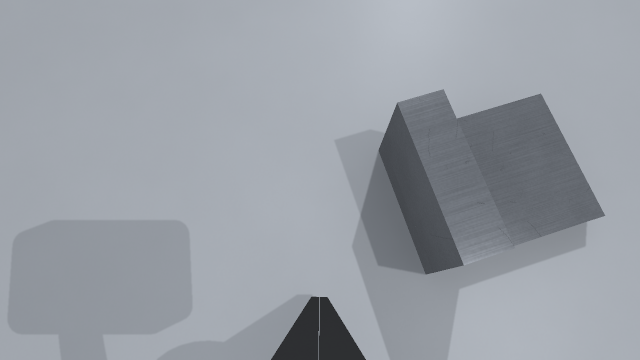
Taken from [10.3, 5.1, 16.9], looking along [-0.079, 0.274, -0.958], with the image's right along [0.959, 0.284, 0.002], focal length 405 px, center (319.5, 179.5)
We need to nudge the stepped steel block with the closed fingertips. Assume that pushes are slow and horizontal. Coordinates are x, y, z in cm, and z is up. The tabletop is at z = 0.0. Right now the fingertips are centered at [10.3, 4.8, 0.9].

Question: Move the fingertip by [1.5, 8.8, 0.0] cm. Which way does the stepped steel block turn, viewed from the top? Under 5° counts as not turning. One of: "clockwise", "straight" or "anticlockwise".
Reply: clockwise

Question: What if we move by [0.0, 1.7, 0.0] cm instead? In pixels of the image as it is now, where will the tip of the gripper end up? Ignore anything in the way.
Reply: [332, 263]

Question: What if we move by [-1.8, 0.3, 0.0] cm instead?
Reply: [275, 286]

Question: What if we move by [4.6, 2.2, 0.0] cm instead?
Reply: [451, 285]

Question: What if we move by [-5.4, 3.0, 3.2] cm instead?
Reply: [189, 169]

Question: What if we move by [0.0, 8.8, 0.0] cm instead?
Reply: [376, 105]
